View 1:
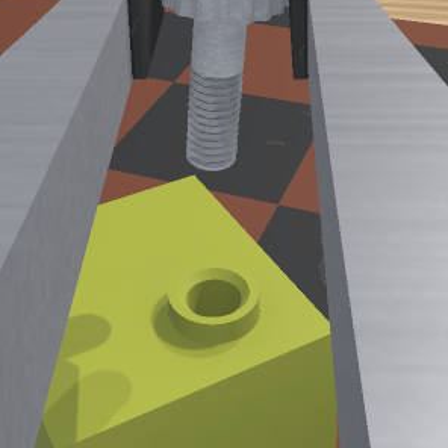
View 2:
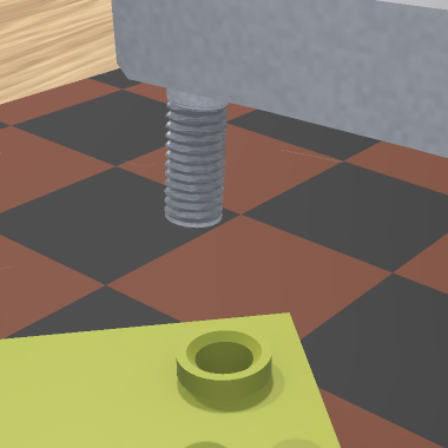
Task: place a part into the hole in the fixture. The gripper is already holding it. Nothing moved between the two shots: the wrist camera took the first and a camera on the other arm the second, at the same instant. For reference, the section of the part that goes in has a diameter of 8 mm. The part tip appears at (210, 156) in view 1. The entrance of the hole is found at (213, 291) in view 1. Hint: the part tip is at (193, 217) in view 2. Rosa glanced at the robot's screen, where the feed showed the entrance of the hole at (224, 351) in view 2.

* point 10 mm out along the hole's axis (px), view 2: (222, 294)

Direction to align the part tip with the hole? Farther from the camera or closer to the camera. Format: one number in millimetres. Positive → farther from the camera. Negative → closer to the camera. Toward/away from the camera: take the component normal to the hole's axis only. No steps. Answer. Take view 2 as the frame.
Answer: -1.7
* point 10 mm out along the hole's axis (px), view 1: (211, 236)
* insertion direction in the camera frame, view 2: [-0.04, 0.82, 0.57]

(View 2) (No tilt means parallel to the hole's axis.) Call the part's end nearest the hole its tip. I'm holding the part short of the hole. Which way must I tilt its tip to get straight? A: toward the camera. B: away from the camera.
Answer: B

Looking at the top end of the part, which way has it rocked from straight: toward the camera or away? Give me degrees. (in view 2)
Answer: Away from the camera, 4.2°
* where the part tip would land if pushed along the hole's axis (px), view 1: (215, 274)
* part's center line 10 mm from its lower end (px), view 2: (196, 145)
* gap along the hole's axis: 21.3 mm

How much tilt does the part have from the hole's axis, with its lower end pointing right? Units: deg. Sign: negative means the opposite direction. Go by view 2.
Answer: -4.2
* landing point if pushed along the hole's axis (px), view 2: (199, 345)
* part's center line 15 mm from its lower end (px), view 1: (216, 70)

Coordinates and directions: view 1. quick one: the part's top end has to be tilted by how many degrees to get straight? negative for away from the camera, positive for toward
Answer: -2.6°

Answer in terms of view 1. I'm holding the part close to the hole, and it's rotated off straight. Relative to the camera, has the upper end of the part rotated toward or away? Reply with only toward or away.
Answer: toward
